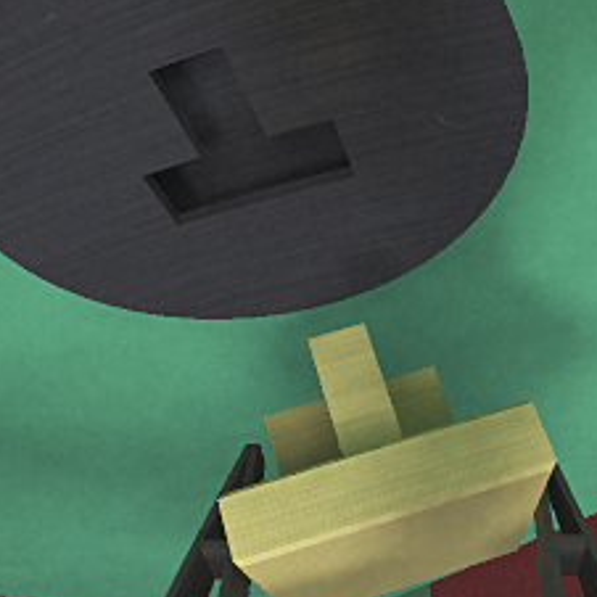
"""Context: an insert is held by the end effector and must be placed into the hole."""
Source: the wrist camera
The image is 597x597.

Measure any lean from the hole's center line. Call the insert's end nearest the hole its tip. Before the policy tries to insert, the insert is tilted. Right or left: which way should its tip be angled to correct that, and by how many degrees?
Right, 11 degrees

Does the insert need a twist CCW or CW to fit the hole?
It needs a 10° twist CCW.

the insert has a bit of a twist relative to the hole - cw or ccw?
cw

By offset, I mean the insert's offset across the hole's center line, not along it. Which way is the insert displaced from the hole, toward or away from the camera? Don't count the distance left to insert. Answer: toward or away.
away

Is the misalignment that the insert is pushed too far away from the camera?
Yes

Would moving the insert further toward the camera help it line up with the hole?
Yes

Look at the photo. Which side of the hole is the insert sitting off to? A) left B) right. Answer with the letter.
B
